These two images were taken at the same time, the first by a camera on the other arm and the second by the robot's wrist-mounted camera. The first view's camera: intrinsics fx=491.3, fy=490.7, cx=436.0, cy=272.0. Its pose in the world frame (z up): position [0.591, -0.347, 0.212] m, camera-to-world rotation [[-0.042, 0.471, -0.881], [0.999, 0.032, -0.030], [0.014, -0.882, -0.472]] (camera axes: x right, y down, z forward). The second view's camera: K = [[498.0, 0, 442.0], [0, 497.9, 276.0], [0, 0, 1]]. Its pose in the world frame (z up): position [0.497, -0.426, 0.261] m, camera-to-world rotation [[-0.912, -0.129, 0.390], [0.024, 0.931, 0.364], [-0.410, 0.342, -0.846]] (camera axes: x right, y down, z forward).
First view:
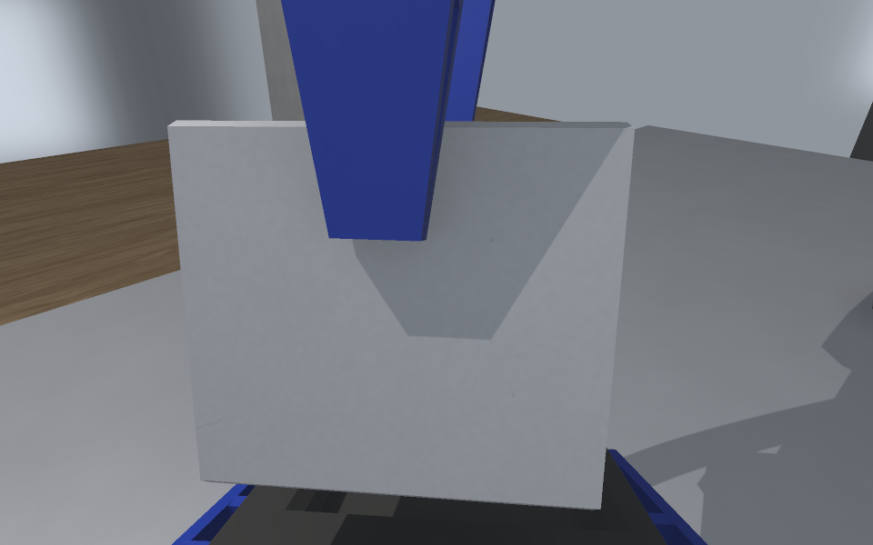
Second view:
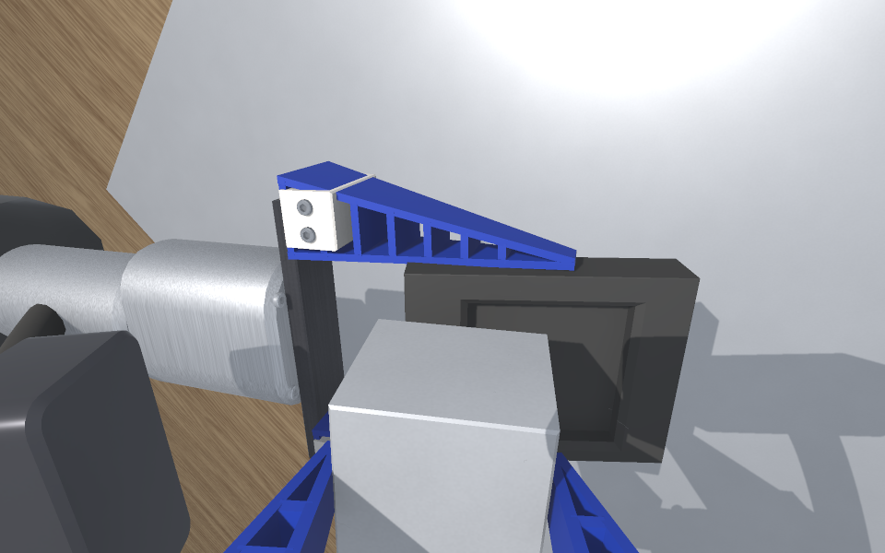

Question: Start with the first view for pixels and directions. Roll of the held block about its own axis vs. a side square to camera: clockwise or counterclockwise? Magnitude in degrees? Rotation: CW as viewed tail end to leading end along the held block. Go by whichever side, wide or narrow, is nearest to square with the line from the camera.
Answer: 7 degrees clockwise
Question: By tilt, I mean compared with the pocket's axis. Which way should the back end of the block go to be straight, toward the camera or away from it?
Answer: Away from the camera, by 6°.
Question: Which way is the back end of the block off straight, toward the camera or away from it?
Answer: Toward the camera, by 6°.
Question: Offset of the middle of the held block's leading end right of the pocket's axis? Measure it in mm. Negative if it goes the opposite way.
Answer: -7
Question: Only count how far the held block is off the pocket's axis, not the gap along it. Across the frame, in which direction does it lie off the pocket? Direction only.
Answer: left
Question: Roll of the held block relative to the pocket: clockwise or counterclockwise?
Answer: Clockwise
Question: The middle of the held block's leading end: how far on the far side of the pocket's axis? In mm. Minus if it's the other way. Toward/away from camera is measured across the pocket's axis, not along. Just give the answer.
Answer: -25
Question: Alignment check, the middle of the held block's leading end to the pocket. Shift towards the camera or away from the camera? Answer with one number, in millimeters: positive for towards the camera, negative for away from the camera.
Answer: -25
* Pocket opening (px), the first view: (457, 443)
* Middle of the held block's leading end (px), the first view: (419, 405)
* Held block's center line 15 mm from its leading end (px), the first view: (419, 302)
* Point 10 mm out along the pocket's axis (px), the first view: (459, 394)
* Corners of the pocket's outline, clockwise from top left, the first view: (365, 396), (556, 405), (612, 522), (302, 503)
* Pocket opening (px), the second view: (545, 380)
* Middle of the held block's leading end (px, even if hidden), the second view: (457, 396)
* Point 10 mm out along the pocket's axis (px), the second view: (551, 400)
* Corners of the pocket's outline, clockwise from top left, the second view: (467, 306), (637, 309), (615, 446), (464, 442)
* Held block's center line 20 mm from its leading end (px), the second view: (447, 449)
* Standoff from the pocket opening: 17 mm
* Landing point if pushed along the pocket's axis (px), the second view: (457, 361)
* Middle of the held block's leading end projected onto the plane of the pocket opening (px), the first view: (416, 520)
